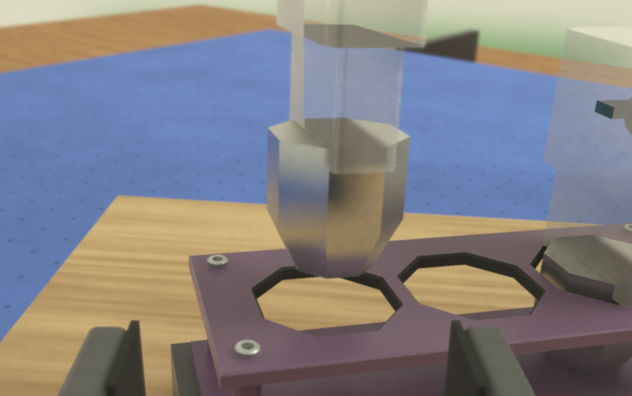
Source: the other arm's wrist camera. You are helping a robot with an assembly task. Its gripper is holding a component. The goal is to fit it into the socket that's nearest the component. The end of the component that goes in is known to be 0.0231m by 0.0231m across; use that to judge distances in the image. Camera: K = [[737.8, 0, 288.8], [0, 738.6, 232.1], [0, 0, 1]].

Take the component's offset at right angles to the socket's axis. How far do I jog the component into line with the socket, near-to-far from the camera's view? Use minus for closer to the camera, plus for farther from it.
+2.4 mm
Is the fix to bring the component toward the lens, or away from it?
Away from the lens, 2.4 mm.
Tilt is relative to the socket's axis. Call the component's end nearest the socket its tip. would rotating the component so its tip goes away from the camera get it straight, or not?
yes
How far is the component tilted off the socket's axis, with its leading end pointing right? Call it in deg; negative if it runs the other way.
1
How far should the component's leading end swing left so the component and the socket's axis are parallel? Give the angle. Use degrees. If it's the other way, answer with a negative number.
1
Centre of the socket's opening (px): [326, 296]
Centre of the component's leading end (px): [331, 262]
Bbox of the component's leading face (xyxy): [292, 247, 371, 278]
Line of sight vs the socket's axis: 61°
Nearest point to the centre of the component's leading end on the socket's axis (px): [328, 256]
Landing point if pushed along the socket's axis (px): [328, 302]
